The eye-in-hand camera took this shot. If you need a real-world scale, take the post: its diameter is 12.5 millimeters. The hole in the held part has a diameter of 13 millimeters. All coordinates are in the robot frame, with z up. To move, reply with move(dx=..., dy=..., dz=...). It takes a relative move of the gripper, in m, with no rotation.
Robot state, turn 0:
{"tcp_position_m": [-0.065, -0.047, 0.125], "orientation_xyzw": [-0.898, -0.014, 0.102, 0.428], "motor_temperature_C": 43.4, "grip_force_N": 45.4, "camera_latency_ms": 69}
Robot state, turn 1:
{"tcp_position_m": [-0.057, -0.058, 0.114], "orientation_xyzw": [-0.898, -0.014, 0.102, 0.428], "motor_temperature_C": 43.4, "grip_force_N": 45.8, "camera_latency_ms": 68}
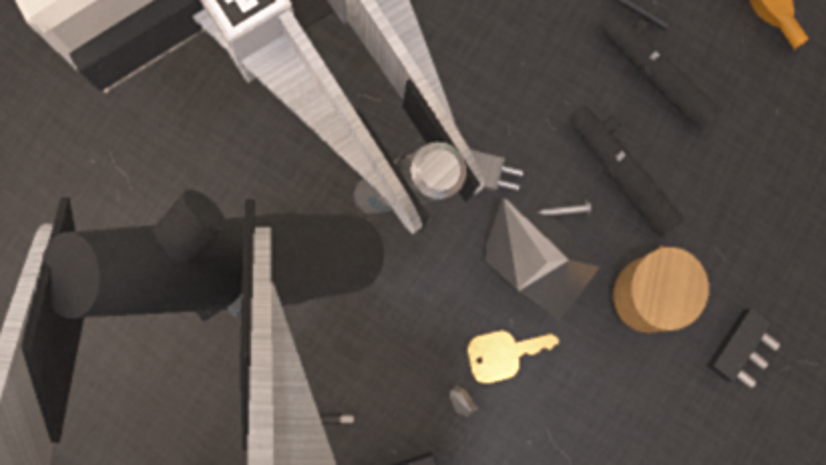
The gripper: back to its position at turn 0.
move(dx=-0.008, dy=0.011, dz=0.011)
